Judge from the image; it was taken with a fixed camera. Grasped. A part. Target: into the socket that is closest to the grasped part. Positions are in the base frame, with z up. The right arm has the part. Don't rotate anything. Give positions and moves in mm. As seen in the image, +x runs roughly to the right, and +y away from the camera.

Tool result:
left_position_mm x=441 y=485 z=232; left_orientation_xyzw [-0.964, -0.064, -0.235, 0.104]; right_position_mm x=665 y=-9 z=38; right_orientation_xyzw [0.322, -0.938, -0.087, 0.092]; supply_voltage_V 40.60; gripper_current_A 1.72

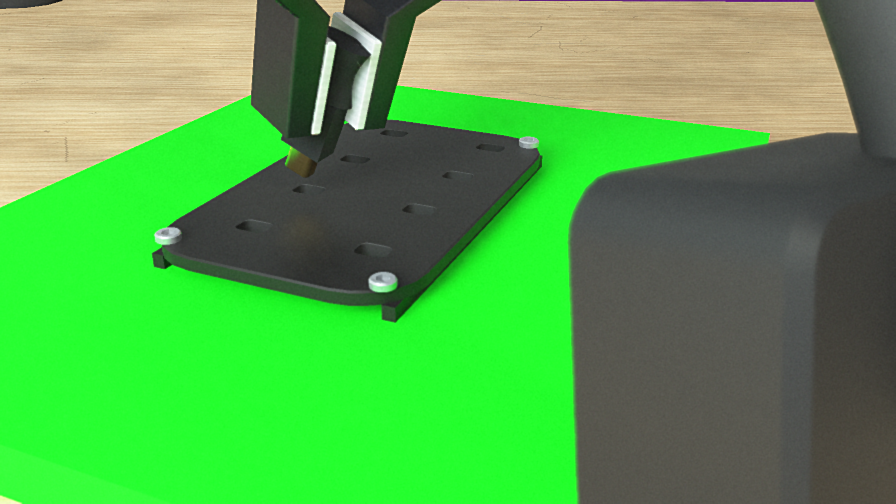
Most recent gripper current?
1.72 A
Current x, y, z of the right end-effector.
x=665 y=-9 z=38
